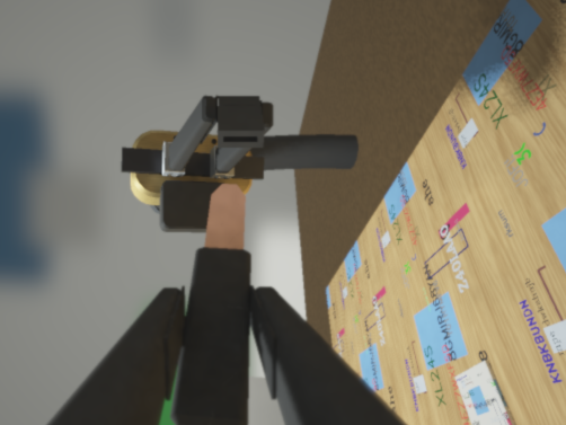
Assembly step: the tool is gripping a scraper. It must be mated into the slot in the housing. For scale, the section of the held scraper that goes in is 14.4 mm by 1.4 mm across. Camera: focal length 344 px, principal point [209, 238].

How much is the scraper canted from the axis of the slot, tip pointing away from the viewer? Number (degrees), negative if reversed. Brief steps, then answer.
If it were straight, the scraper would be seen about 39° from end-on
It's seen about 40° from end-on
Its tail end leans 40 - 39 = 1° away from the viewer, so its tip points toward the viewer
Answer: -1
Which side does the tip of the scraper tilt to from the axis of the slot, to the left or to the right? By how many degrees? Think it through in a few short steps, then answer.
Tip at [229, 184]
50 mm back along its center line: [221, 279]
If it were straight, that would be at [231, 278]
The difference has a component of 10.1 px to the left
At about 2.95 px/mm, that's 10.1 / 2.95 = 3.4 mm
Its tail end leans asin(3.4 / 50) = 4° that way, so its tip points to the right
Answer: 4° right
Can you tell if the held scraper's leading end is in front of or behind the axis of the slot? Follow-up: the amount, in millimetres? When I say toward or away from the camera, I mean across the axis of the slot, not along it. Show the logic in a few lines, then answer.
Tip at [229, 184], slot at [240, 139]
Gap along the axis ≈ 26.2 mm
Pushed straight in, it lands at [228, 150]
Its miss has a component of 10.9 px away from the viewer
Scale that way ≈ 1.82 px/mm
Offset = 10.9 / 1.82 = 6.0 mm
Answer: 6.0 mm behind
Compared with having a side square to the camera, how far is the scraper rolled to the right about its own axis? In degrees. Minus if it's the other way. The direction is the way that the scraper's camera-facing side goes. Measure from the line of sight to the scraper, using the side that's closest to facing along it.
-3
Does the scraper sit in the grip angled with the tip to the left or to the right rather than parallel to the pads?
right
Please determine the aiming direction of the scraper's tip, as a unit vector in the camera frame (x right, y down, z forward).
[0.09, -0.75, 0.65]
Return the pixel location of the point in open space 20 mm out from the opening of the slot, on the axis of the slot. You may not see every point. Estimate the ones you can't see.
[242, 164]
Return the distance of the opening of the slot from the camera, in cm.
17.0 cm
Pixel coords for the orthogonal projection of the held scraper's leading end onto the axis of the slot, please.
[242, 172]
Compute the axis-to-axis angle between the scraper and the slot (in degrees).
4
